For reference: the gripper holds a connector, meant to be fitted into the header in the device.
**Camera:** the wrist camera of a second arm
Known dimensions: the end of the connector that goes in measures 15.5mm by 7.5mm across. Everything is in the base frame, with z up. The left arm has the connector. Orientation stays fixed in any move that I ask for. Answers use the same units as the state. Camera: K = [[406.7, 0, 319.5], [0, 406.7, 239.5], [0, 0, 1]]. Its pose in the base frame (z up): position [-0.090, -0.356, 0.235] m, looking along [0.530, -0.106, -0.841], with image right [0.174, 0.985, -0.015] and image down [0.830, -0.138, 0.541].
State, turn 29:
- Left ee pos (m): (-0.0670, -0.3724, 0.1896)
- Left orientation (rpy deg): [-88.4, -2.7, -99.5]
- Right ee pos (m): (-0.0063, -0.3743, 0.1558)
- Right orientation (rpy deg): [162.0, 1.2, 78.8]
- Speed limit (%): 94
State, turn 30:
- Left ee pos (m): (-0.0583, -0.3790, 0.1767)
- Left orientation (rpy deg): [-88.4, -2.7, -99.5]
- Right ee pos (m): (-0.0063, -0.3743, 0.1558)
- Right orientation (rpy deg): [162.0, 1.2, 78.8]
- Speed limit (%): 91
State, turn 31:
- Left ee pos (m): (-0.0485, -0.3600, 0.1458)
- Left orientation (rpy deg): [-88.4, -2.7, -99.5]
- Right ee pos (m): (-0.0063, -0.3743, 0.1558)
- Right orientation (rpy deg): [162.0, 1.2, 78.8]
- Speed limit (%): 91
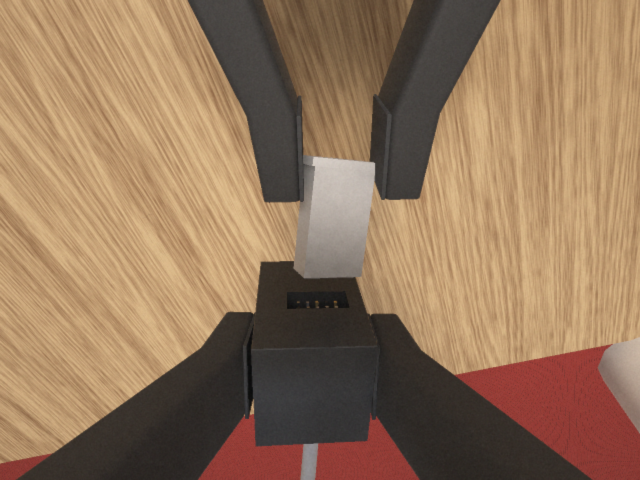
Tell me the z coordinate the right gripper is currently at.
0.1558
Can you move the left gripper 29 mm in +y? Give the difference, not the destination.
(0.0000, 0.0290, 0.0000)
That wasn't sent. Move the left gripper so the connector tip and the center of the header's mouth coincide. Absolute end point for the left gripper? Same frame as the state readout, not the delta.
(-0.0400, -0.3640, 0.1455)
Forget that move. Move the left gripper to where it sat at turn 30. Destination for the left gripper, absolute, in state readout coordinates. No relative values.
(-0.0583, -0.3790, 0.1767)
